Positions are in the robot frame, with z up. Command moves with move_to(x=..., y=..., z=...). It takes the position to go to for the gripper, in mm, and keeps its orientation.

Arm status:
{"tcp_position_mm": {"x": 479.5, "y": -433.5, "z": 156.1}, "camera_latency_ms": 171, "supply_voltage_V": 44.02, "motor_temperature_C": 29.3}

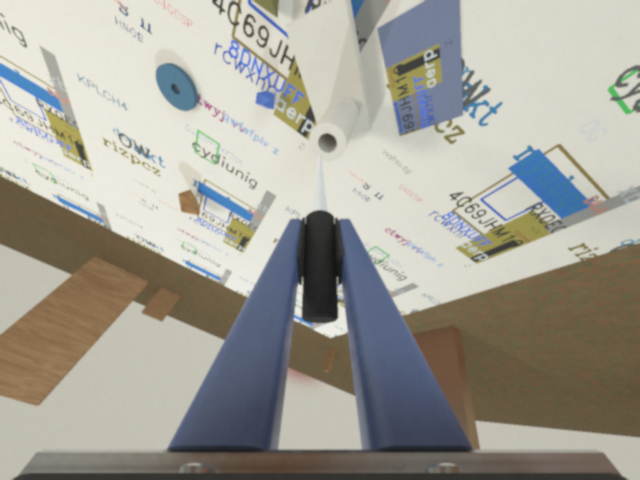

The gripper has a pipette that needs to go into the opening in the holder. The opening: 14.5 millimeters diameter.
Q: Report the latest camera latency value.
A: 171 ms

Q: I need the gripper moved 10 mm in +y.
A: move_to(x=479.5, y=-423.5, z=156.1)
